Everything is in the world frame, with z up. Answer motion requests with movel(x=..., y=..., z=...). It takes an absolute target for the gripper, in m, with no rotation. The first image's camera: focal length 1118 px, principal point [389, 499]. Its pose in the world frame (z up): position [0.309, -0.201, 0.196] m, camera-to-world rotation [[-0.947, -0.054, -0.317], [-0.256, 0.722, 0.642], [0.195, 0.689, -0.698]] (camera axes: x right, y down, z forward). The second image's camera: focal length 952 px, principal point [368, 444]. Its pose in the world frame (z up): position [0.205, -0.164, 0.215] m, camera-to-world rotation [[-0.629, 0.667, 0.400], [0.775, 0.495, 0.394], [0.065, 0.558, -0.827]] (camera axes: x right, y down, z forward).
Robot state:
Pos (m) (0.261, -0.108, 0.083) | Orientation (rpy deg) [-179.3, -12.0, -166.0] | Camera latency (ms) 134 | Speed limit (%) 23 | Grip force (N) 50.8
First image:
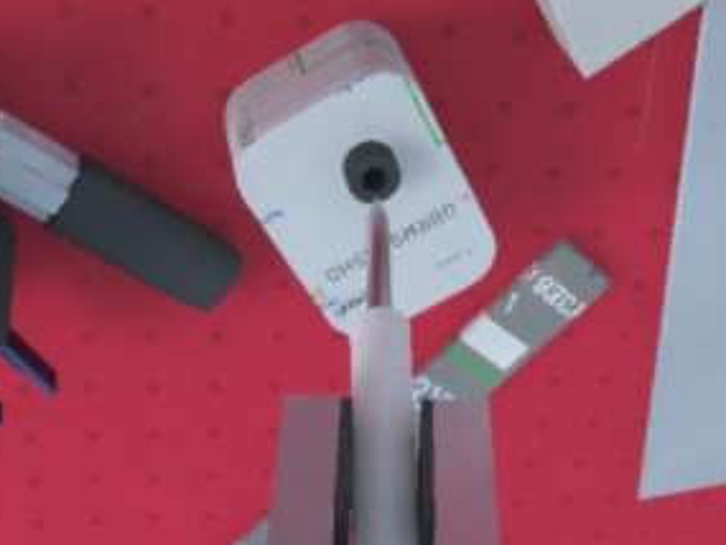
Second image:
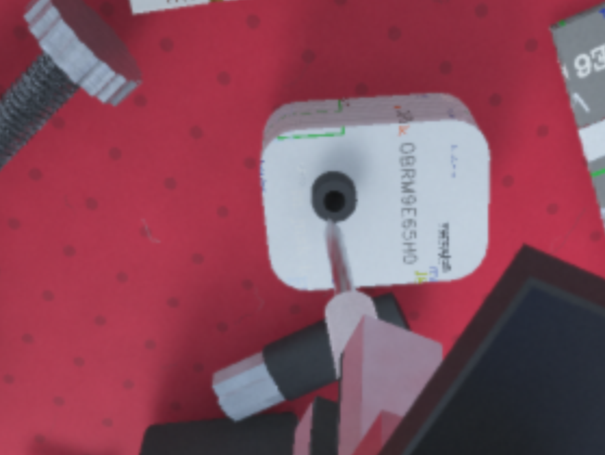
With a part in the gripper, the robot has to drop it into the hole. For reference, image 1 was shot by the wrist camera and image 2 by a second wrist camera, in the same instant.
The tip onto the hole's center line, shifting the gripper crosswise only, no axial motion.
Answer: movel(x=0.260, y=-0.107, z=0.083)
